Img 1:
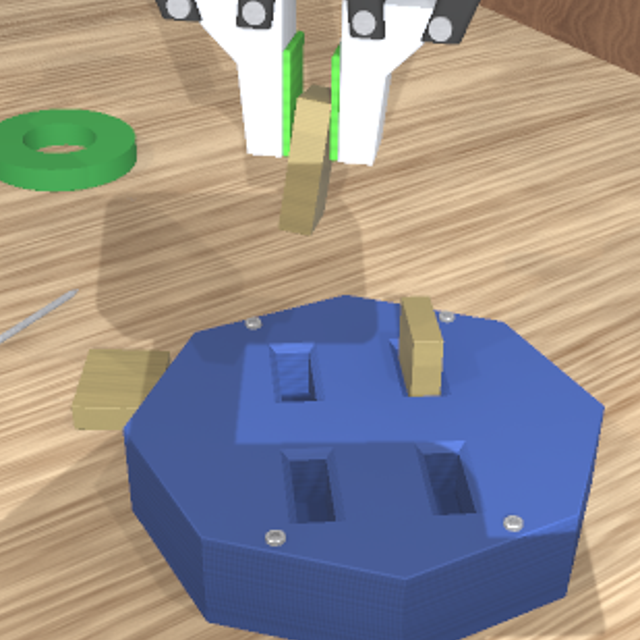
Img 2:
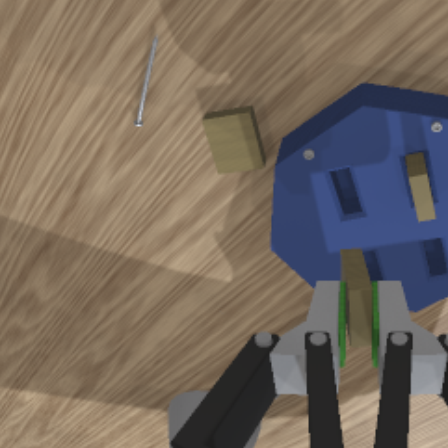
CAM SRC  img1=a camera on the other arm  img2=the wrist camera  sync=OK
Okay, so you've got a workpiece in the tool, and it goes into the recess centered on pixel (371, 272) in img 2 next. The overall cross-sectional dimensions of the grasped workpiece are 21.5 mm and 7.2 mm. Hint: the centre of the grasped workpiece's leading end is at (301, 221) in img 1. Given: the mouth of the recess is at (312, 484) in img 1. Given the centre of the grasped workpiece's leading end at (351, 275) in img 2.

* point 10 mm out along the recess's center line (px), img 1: (312, 447)
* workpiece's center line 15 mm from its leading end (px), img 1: (312, 154)
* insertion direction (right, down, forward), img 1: [-0.06, 0.78, 0.62]
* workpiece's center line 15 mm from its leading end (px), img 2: (356, 297)
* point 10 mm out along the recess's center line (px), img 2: (371, 287)
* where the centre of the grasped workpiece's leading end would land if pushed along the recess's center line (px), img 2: (352, 205)
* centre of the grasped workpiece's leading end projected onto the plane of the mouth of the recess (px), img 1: (302, 384)
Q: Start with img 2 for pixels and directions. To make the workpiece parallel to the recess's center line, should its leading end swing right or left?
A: right
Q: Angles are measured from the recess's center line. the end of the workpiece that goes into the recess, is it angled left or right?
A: left
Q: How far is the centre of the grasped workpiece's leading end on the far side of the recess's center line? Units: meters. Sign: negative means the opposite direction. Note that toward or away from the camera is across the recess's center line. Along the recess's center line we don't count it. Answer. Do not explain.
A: -0.0383
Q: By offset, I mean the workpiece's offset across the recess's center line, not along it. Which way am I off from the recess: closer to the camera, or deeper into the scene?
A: Closer to the camera.
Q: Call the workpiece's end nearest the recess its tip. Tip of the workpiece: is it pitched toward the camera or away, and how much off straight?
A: Away, 14°
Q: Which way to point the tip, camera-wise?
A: Toward the camera.
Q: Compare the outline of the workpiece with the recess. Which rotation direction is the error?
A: Clockwise
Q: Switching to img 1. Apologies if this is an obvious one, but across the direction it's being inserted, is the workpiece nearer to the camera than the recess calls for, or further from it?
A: further
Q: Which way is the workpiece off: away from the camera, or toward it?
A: away
